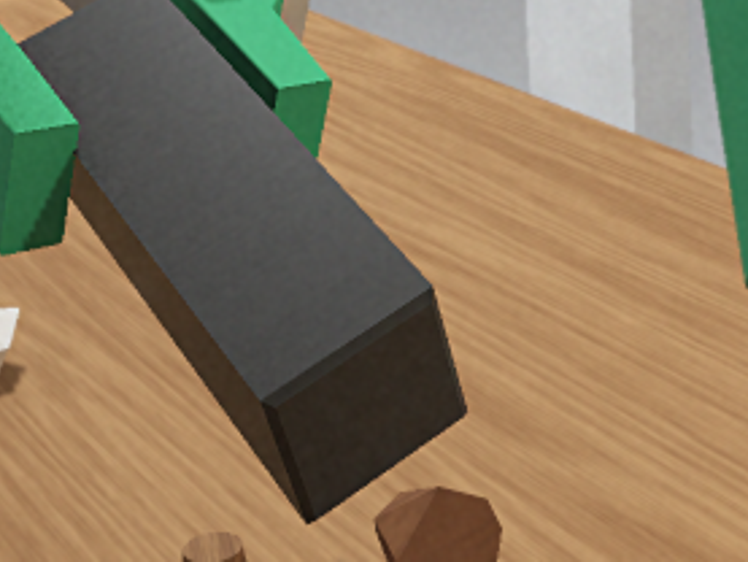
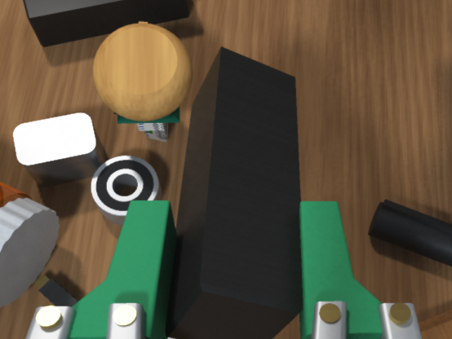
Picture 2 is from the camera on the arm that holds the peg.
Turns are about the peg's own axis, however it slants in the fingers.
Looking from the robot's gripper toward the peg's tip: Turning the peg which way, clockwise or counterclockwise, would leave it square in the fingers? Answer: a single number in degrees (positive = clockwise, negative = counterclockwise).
-25.4

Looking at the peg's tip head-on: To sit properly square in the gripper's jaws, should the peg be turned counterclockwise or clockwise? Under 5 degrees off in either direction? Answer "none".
Clockwise

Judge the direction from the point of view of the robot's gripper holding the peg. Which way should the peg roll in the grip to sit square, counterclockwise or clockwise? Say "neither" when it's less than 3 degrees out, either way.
Counterclockwise

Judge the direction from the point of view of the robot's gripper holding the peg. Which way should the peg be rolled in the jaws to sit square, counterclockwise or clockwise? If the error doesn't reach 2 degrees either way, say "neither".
Counterclockwise
